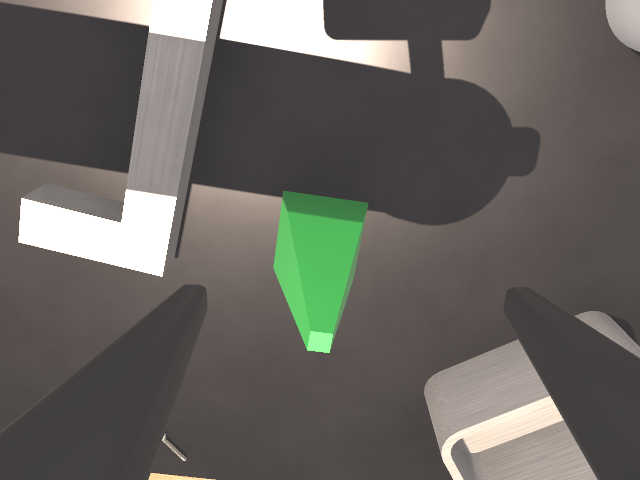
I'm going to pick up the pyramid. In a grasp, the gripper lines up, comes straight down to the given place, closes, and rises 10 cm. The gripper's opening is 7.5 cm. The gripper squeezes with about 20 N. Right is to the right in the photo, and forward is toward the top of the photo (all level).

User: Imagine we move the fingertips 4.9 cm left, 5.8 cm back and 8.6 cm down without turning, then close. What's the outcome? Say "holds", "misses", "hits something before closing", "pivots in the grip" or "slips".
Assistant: hits something before closing

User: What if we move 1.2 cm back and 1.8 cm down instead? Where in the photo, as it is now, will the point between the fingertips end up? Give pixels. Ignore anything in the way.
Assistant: [351, 305]

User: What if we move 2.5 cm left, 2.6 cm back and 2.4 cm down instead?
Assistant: [269, 335]
